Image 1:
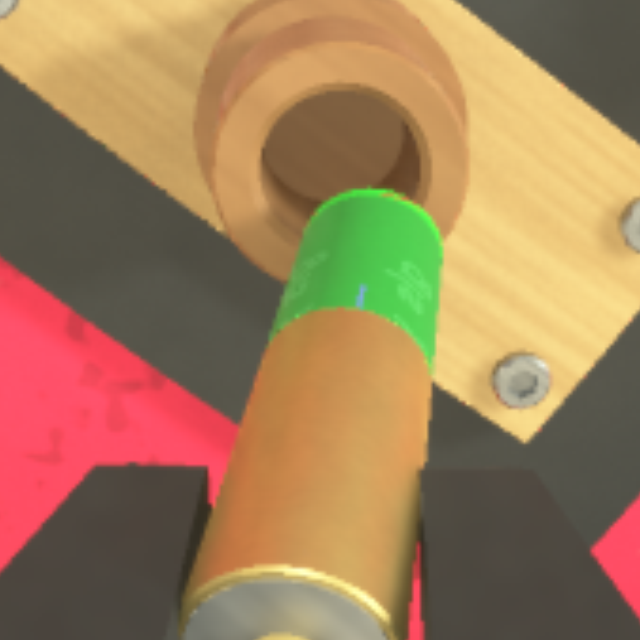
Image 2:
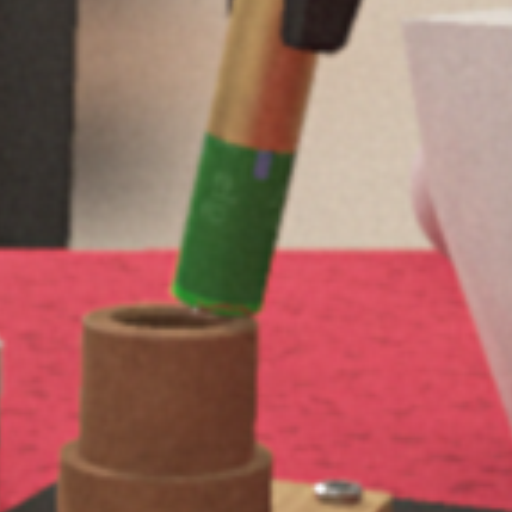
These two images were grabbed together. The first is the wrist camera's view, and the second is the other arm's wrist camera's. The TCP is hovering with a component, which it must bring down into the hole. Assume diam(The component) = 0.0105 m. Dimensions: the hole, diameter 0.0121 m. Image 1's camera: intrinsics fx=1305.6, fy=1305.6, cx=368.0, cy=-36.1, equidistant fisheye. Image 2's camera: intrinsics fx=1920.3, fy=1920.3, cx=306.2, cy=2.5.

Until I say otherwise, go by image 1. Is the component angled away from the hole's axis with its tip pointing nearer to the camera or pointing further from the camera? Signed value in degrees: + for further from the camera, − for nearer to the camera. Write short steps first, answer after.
Tip at (372, 251)
30 mm back along its center line: (324, 485)
If it were straight, that would be at (416, 422)
The difference has a component of 46.0 px further from the camera
At about 16.55 px/mm, that's 46.0 / 16.55 = 2.8 mm
Its tail end leans asin(2.8 / 30) = 5° that way, so its tip points nearer to the camera
Final answer: -5

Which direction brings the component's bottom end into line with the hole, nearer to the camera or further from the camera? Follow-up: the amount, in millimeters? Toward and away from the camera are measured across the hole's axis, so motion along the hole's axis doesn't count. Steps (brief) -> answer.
Image 1: tip at (372, 251), hole at (340, 172)
Image 2: tip at (216, 302), hole at (171, 317)
Let g be the gap along the axis, d the offset away from image 1's camera, and s the offset to the right in image 1
s ≈ 0.9 mm
In image 1 it looks 6.3 mm out along the axis: 0.25 g + 0.97 d - 0.02 s = 6.3
In image 2 it looks 1.8 mm out along the axis: 0.98 g + 0.09 d + 0.16 s = 1.8
Solving: g = 1.1 mm, d = 6.2 mm
Final answer: 6.2 mm nearer

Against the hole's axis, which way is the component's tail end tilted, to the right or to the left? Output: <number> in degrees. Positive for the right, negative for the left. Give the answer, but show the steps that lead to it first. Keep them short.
Tip at (372, 251)
30 mm back along its center line: (324, 485)
If it were straight, that would be at (416, 422)
The difference has a component of 105.0 px to the left
At about 18.94 px/mm, that's 105.0 / 18.94 = 5.5 mm
Its tail end leans asin(5.5 / 30) = 11° that way, so its tip points to the right
Final answer: -11

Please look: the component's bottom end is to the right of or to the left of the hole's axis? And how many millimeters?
0.9 mm right
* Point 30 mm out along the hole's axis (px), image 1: (371, 313)
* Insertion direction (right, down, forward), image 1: [-0.07, -0.09, 0.99]
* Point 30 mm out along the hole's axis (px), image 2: (181, 43)
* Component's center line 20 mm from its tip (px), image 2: (254, 129)
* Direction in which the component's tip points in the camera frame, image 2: [-0.22, 0.97, 0.12]
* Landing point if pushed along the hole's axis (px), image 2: (215, 312)
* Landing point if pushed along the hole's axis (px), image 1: (371, 247)

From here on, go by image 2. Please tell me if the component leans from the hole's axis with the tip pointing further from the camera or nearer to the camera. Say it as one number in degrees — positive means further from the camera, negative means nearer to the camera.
6

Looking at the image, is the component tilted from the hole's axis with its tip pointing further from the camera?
Yes
